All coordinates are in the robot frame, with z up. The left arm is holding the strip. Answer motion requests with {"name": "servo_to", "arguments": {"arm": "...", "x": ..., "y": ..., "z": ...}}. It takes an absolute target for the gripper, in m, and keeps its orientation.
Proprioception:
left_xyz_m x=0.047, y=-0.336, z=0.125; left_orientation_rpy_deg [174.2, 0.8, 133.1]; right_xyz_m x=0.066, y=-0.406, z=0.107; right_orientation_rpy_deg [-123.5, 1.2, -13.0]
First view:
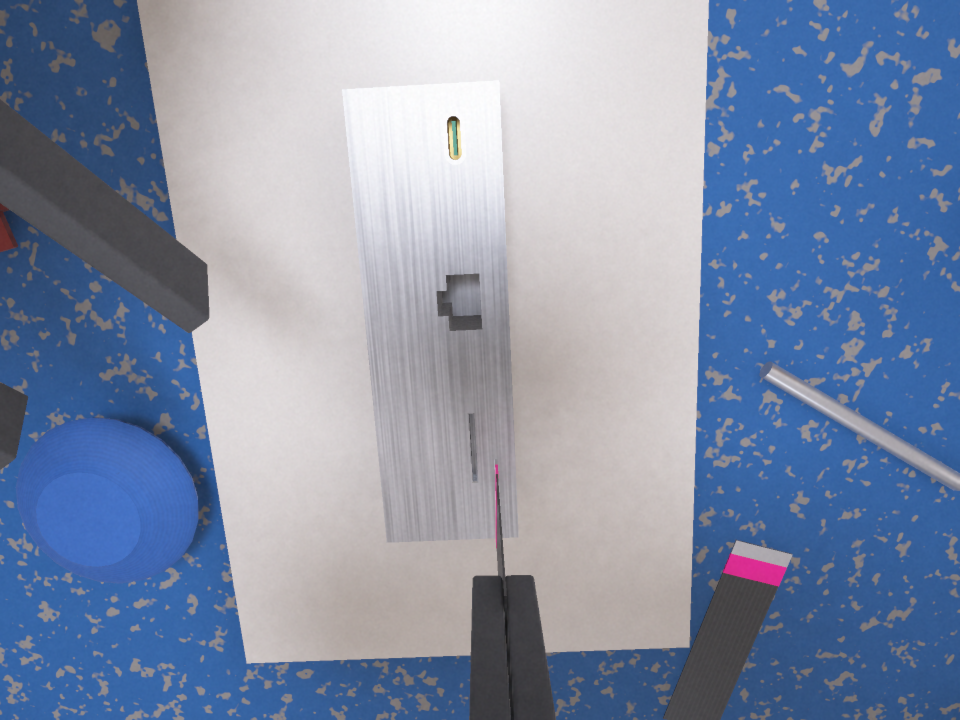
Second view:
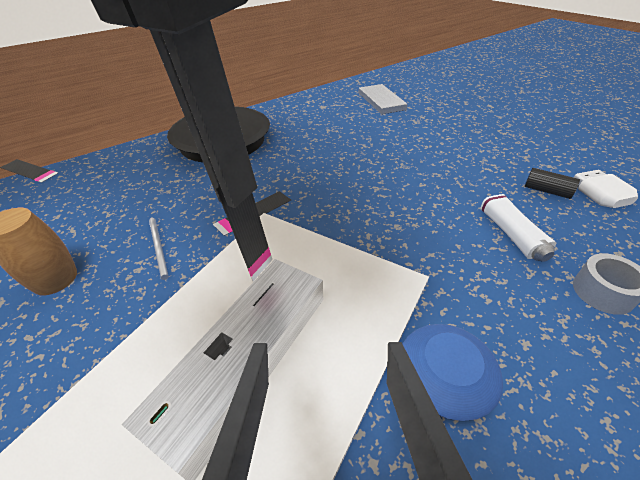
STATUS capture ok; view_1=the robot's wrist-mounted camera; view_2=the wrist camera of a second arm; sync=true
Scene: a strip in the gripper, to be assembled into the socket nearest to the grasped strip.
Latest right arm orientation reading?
[-123.5, 1.2, -13.0]
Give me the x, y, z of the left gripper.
x=0.047, y=-0.336, z=0.125
